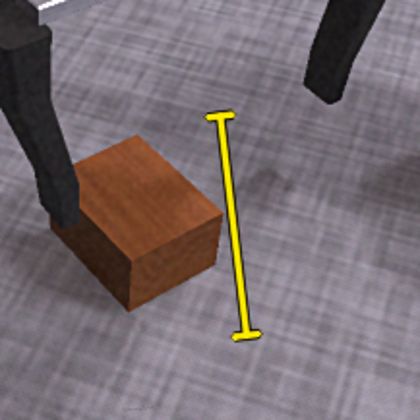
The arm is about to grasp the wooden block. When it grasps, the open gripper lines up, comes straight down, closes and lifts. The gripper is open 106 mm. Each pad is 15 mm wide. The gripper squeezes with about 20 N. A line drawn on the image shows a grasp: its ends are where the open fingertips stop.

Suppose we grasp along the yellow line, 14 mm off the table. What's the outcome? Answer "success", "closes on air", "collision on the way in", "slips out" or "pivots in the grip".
slips out
